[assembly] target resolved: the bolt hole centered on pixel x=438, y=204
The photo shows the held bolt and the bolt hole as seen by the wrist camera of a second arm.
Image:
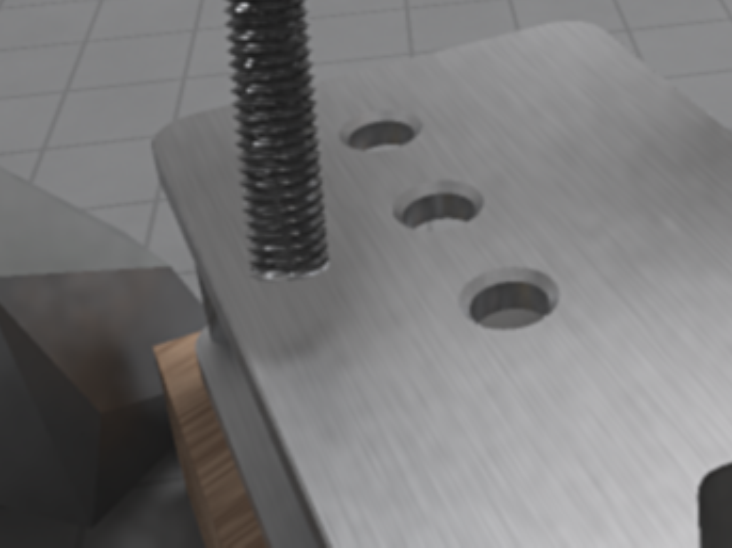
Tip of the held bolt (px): (289, 269)
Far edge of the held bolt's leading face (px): (289, 258)
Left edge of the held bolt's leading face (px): (248, 274)
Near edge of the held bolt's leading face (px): (289, 281)
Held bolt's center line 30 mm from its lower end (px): (267, 27)
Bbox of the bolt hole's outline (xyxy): [401, 185, 474, 225]
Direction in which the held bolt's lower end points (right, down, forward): [0.05, 0.99, 0.15]
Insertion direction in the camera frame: [0.03, 0.90, 0.44]
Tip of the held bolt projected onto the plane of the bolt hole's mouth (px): (299, 330)

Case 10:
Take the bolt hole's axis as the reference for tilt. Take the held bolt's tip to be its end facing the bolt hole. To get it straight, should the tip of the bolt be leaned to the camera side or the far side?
Lean it 17.5° to the far side.

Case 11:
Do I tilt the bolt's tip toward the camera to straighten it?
No.

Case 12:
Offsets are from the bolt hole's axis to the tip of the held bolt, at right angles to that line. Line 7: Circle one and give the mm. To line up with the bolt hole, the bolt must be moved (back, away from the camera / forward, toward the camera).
Back, away from the camera, 23.4 mm
